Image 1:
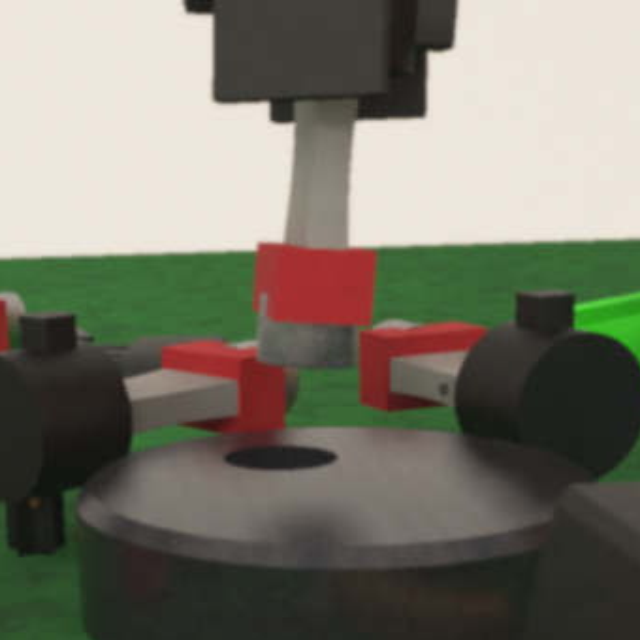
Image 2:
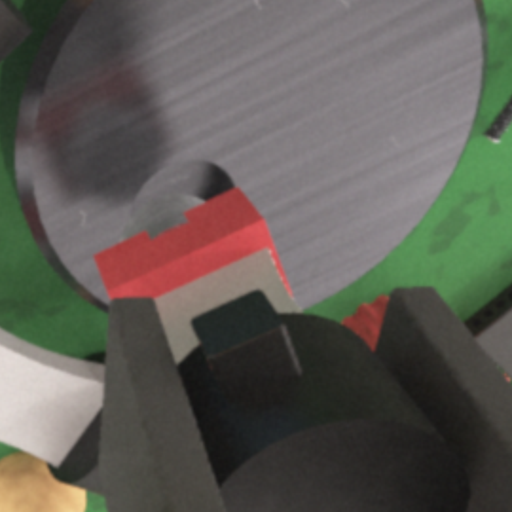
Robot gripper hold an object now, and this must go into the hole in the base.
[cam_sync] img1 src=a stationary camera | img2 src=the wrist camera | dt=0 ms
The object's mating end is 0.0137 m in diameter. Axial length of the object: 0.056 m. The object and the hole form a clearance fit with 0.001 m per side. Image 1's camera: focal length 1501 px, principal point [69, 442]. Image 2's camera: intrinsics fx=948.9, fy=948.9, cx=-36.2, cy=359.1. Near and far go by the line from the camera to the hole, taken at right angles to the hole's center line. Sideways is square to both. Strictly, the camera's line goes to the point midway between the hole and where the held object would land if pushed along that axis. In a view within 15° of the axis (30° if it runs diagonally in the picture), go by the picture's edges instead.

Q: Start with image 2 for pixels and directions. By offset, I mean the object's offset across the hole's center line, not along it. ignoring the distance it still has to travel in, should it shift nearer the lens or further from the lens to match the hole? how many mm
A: further from the lens, 5 mm
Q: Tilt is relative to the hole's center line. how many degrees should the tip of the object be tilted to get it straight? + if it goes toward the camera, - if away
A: +6°
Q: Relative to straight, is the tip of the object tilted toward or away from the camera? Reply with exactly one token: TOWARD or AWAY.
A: AWAY
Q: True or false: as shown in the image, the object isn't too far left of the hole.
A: False
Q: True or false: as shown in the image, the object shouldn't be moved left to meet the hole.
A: True
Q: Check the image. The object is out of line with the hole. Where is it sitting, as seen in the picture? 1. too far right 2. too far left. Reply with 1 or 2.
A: 2
